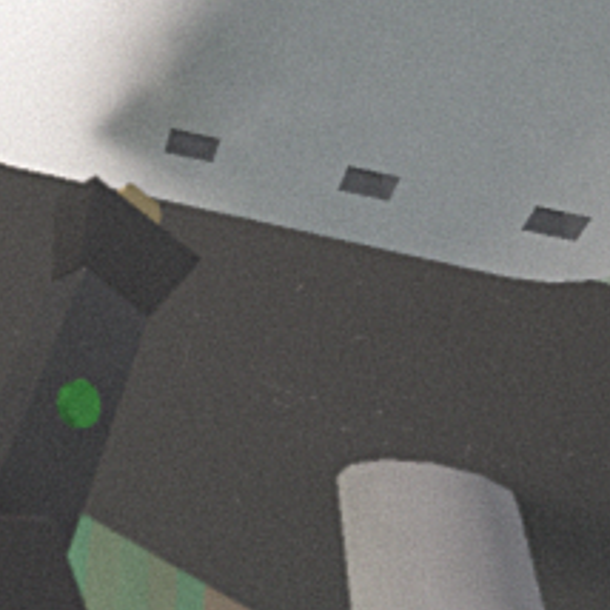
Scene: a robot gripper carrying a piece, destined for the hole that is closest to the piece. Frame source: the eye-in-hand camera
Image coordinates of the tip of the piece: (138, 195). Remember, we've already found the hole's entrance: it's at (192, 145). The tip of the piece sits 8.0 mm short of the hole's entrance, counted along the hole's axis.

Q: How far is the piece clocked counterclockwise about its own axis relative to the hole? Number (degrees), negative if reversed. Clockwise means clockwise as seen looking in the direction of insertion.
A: -26
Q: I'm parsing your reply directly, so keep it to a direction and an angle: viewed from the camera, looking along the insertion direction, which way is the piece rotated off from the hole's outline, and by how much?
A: clockwise 26°
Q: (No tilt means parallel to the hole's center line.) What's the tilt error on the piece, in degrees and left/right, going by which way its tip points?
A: 17° right
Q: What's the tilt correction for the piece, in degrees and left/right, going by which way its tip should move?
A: 17° left
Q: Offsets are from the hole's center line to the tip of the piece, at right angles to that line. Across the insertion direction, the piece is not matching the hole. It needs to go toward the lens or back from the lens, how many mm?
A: Toward the lens, 2.0 mm.
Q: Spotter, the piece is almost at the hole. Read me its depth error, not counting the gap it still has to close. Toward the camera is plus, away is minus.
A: -2.0 mm
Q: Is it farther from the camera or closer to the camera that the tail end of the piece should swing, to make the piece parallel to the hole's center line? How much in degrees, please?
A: Closer, 9°
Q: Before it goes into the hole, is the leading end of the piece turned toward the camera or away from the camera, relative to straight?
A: toward
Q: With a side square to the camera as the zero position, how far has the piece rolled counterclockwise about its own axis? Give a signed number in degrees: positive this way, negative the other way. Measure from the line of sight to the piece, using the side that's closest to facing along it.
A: -23
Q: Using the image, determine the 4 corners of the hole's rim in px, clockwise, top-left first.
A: (170, 127), (220, 138), (213, 163), (163, 152)
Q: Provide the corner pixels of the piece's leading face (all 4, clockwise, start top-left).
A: (119, 187), (131, 181), (157, 202), (145, 208)
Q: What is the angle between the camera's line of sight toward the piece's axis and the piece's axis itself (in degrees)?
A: 59°
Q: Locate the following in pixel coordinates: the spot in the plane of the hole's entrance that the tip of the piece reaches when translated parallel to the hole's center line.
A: (140, 152)
